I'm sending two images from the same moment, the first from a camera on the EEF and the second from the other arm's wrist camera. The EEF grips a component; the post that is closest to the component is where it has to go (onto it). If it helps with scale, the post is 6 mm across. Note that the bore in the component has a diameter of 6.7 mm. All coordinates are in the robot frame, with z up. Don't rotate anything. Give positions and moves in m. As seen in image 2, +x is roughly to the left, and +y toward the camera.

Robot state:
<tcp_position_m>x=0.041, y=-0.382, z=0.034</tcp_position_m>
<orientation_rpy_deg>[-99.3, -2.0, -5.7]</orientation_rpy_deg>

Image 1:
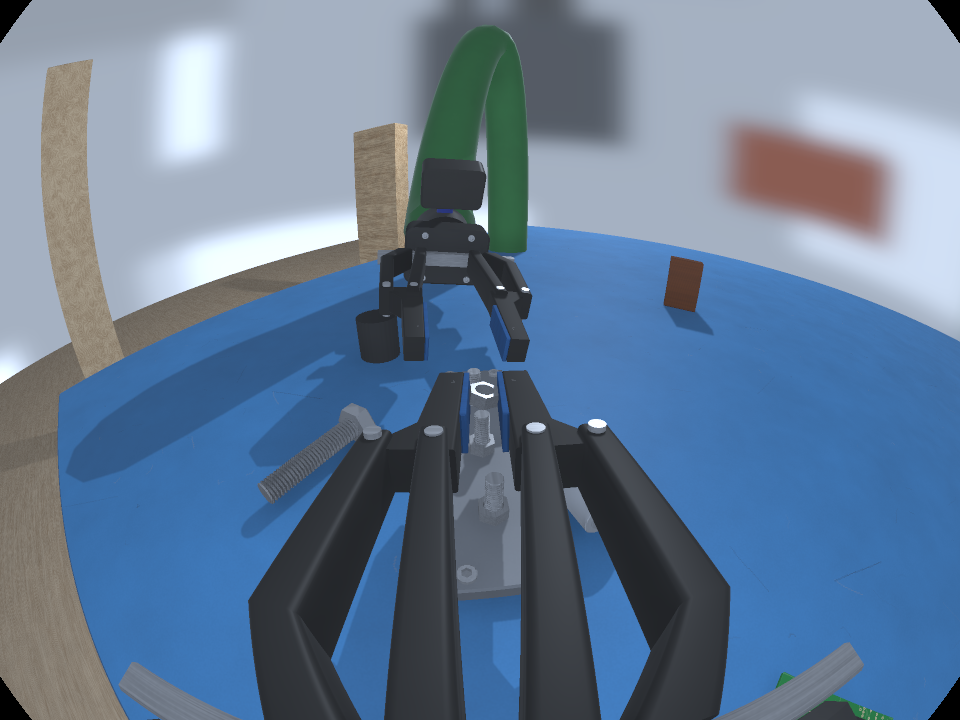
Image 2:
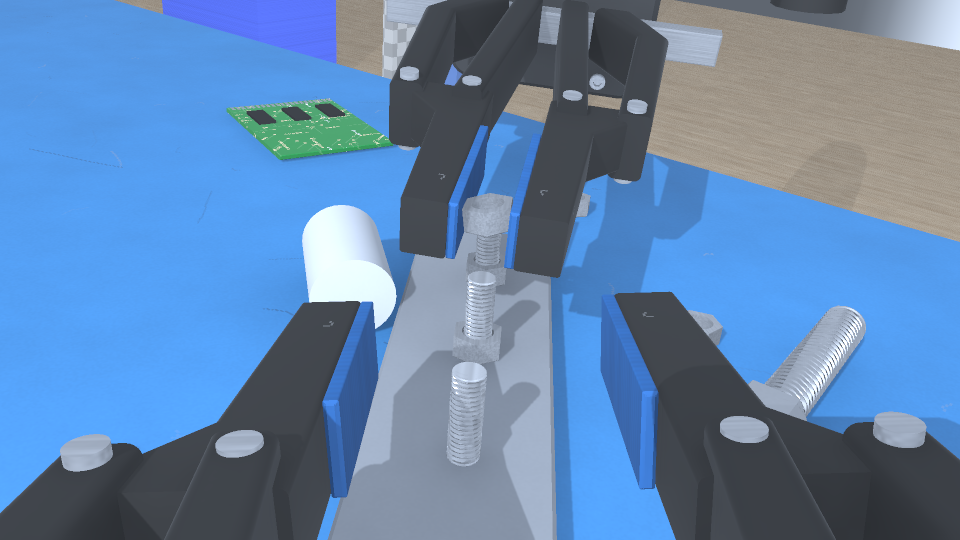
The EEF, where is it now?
x=0.041, y=-0.382, z=0.034

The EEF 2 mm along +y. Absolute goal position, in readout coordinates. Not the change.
x=0.041, y=-0.380, z=0.034

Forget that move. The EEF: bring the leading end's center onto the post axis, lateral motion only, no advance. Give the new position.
x=0.042, y=-0.377, z=0.034
